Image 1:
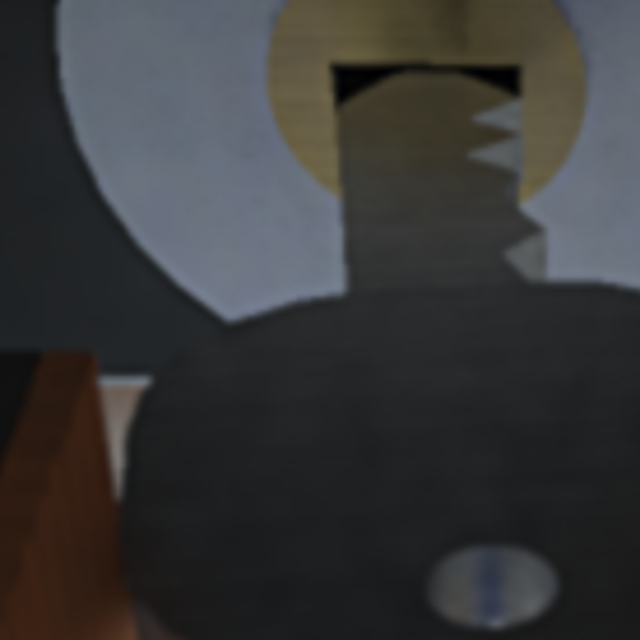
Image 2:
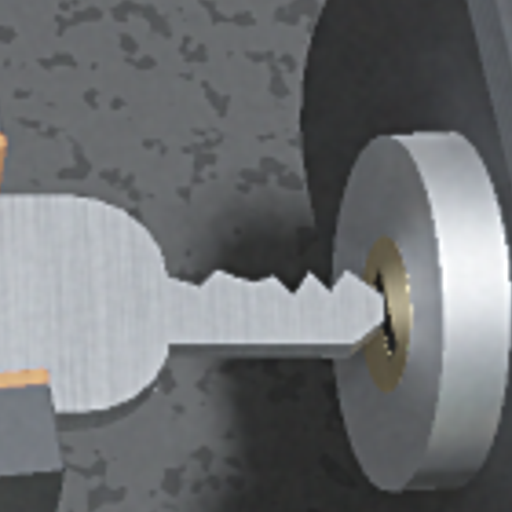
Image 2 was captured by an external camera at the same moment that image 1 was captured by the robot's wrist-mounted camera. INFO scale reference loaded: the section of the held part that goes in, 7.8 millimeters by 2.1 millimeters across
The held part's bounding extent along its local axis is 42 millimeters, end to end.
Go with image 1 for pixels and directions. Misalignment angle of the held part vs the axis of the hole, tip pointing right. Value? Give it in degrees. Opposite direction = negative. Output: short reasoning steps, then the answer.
Tip at [426, 94]
30 mm back along its center line: [476, 491]
If it were straight, that would be at [376, 544]
The difference has a component of 92.7 px right
At about 29.92 px/mm, that's 92.7 / 29.92 = 3.1 mm
Its back end leans asin(3.1 / 30) = 6° that way, so its tip points left
Answer: -6

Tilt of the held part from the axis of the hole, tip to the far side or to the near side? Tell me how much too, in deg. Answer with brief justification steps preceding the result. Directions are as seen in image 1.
If it were straight, the held part would be seen about 30° from end-on
It's seen about 25° from end-on
Its back end leans 30 - 25 = 5° to the near side, so its tip points to the far side
Answer: 5 degrees to the far side

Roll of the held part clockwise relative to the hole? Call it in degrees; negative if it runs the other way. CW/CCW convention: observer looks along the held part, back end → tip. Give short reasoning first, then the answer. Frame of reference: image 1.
Across its tip, its midline runs from [399, 96] to [453, 93]
Matched to the hole, that would run from [399, 96] to [453, 93]
So it's rolled about 0°
Answer: 0
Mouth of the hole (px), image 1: [427, 89]
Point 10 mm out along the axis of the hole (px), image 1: [413, 215]
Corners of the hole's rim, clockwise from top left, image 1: [329, 62], [520, 63], [522, 115], [334, 113]
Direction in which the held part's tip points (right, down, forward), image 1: [-0.14, -0.65, 0.75]
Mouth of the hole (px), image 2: [385, 314]
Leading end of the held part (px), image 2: [381, 314]
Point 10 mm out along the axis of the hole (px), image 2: [275, 320]
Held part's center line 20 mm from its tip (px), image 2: [154, 312]
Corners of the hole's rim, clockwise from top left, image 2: [380, 268], [397, 345], [390, 360], [373, 283]
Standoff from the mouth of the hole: 0.4 mm
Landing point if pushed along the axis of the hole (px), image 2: [385, 314]
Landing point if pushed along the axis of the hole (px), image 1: [427, 90]

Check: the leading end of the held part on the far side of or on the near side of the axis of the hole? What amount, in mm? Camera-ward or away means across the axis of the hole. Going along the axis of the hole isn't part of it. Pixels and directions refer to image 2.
0.1 mm to the near side

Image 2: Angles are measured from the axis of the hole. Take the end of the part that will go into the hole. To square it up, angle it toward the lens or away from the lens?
Away from the lens
